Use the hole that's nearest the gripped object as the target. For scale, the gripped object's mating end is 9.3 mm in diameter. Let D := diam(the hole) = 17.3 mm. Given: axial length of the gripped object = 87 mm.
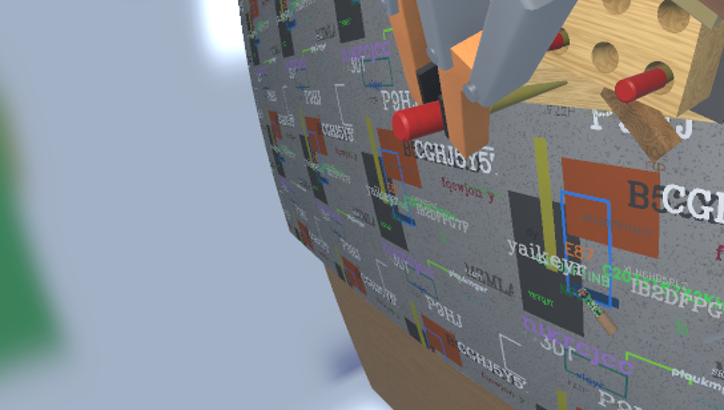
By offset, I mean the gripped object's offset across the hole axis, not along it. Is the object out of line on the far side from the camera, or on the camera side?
On the camera side, 3.2 mm.
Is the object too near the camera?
Yes
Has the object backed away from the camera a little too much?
No
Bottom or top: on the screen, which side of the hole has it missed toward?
bottom
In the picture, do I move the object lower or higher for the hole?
Move it higher in the picture.
